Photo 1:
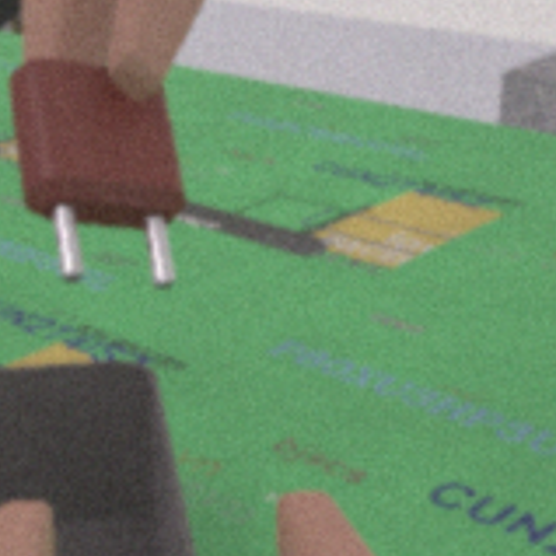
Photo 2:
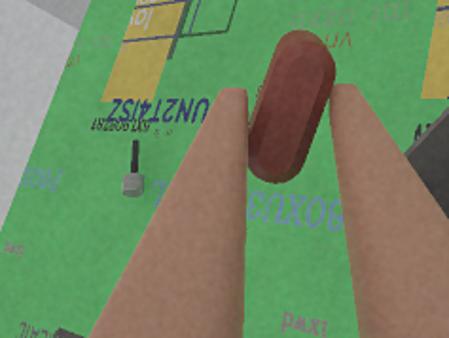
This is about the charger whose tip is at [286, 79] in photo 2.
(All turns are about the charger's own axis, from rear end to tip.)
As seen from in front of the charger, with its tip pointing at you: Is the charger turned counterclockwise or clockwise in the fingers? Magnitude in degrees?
Counterclockwise, 22°
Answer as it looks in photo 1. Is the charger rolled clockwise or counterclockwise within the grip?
Counterclockwise
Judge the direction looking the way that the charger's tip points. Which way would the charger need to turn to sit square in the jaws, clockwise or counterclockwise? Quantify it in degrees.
Counterclockwise, 22°
